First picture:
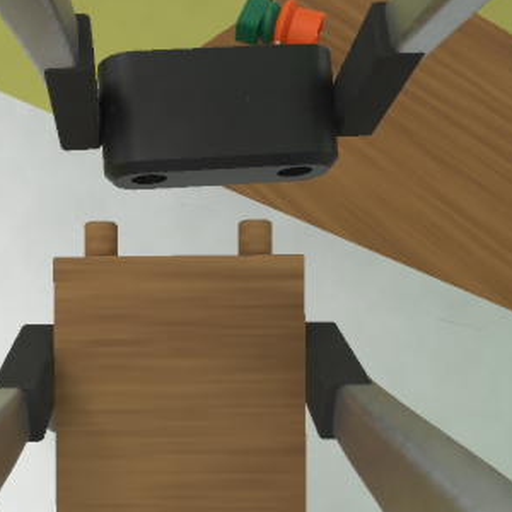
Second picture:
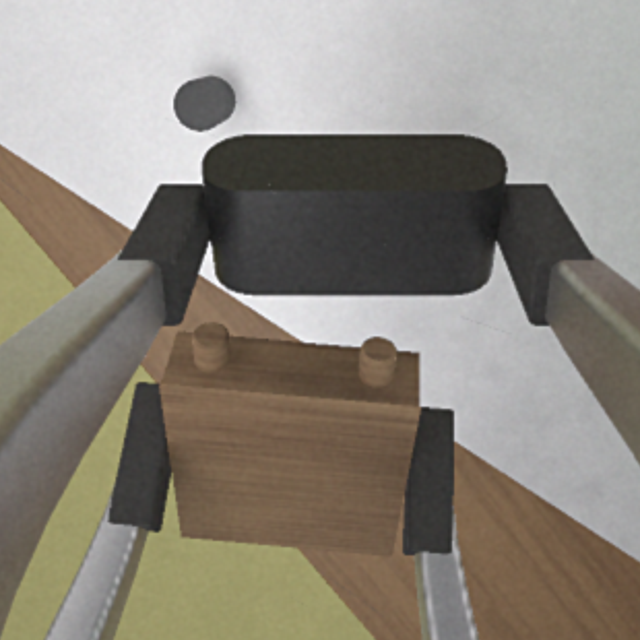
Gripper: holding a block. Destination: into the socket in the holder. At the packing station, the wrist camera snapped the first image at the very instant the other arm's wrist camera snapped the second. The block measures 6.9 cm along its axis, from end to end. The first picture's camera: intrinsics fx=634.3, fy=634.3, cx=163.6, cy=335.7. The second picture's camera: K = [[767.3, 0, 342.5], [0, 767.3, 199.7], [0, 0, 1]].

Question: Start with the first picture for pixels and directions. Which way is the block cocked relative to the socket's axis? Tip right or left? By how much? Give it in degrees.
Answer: Right, 3°
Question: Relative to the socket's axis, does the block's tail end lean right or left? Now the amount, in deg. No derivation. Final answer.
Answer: Left, 3°
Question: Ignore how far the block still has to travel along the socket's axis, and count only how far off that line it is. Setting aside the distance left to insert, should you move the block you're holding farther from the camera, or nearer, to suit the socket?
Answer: Farther
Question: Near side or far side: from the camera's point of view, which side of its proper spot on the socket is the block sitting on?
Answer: Near side
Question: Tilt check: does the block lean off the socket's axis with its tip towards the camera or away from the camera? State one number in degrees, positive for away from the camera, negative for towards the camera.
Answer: -2
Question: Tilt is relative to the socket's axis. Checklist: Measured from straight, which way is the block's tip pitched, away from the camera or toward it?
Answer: The tip is pitched 2° toward the camera.
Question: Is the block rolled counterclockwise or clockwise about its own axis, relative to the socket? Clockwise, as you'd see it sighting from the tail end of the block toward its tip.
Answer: Counterclockwise
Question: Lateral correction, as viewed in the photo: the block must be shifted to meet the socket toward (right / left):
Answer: Right
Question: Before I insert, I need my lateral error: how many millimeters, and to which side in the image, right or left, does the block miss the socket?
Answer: 11 mm, left
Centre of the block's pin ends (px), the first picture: [177, 222]
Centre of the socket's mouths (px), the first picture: [222, 175]
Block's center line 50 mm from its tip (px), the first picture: [179, 445]
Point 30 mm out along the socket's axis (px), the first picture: [231, 302]
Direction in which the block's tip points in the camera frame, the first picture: [-0.01, -1.00, -0.01]
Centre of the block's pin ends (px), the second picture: [294, 341]
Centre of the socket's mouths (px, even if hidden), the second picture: [352, 277]
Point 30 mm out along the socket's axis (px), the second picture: [351, 376]
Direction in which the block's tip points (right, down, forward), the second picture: [0.06, -0.78, -0.62]
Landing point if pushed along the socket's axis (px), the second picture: [292, 299]
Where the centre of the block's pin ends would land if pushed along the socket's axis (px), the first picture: [174, 170]
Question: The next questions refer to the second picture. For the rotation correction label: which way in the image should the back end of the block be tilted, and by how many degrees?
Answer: Right, 3°
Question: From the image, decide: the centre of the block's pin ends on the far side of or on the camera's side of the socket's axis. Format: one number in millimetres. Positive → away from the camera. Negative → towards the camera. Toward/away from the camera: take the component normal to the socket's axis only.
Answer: -6
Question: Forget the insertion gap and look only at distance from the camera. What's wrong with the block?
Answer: Too close to the camera.
